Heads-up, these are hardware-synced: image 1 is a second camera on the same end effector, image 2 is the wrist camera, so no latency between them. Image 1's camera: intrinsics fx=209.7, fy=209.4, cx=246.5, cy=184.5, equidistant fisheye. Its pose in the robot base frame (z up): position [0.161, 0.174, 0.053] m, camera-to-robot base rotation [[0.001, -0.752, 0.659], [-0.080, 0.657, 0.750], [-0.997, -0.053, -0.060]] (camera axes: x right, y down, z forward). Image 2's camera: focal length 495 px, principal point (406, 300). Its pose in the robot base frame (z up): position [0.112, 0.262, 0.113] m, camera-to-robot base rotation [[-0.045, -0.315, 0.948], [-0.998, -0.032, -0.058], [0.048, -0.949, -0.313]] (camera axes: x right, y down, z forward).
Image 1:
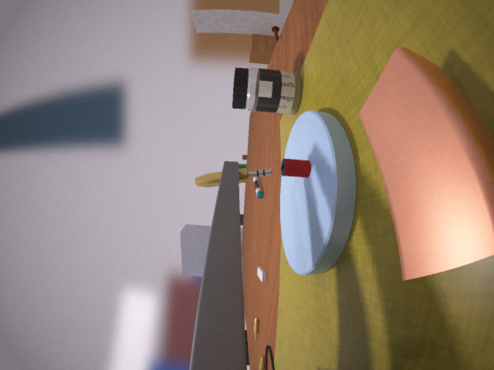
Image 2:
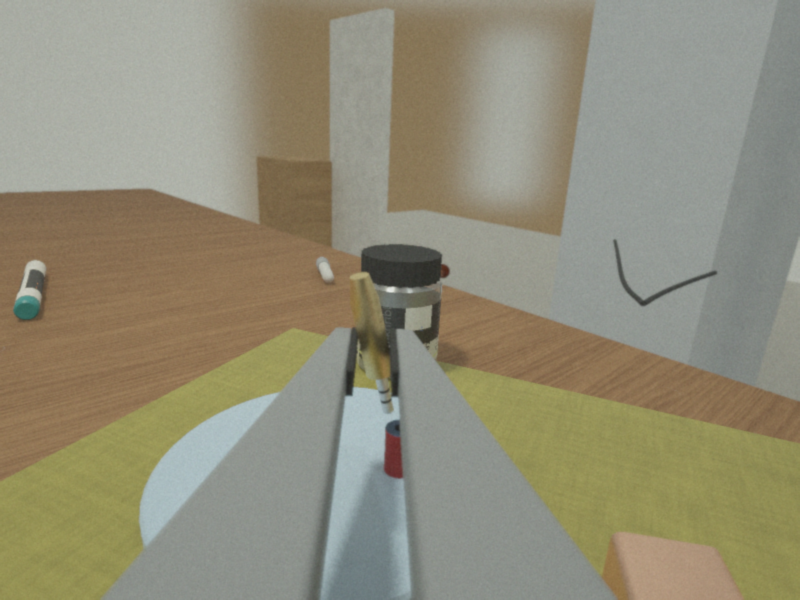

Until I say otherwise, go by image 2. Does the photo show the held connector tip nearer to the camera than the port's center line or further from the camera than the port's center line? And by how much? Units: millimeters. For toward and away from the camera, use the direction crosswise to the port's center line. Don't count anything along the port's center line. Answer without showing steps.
0 mm

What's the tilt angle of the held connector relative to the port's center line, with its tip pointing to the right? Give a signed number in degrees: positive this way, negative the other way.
12

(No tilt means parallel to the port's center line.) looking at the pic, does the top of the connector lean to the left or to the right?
left

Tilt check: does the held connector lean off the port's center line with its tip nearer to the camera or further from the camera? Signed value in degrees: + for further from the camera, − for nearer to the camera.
3
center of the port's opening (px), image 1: (283, 167)
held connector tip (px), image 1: (272, 171)
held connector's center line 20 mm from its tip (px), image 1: (237, 176)
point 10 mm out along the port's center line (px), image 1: (265, 166)
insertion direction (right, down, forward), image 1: [1.00, 0.05, 0.06]
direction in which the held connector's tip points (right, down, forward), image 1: [0.99, -0.13, -0.07]
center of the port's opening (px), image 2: (401, 428)
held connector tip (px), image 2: (388, 412)
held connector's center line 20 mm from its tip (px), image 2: (376, 354)
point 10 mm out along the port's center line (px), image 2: (402, 399)
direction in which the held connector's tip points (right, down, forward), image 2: [0.17, 0.92, 0.36]
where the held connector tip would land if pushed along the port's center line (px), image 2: (388, 428)
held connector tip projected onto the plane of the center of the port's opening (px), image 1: (281, 172)

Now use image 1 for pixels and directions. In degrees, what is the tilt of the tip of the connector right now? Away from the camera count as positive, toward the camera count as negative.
-7°

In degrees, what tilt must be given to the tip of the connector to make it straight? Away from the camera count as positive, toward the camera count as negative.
+7°
